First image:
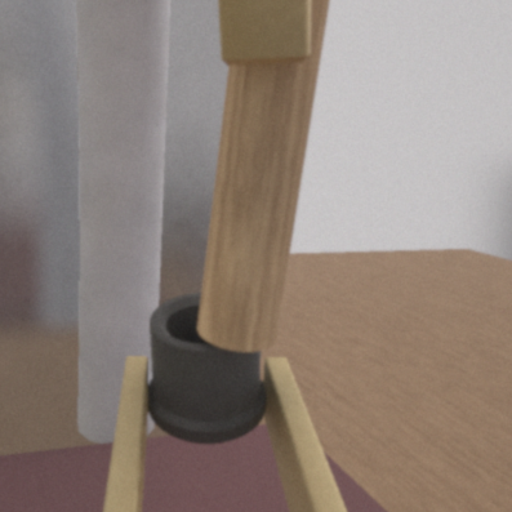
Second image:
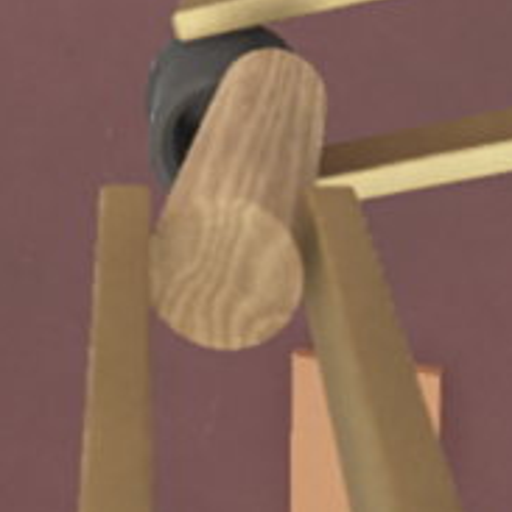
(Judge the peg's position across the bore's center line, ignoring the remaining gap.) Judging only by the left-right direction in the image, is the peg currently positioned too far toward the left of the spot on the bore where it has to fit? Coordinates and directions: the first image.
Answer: No

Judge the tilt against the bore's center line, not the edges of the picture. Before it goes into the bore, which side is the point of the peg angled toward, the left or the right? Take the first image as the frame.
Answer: It's angled toward the left.

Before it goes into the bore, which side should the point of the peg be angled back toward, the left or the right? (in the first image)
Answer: It should be angled back toward the right.

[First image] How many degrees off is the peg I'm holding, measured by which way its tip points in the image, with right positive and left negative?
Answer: -7°

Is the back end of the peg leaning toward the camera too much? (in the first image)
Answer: No

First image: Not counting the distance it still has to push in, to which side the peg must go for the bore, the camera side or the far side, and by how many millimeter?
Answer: To the far side, 8.1 mm.

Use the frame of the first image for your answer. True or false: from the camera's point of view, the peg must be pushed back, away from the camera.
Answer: True

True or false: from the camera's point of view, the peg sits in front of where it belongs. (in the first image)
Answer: True
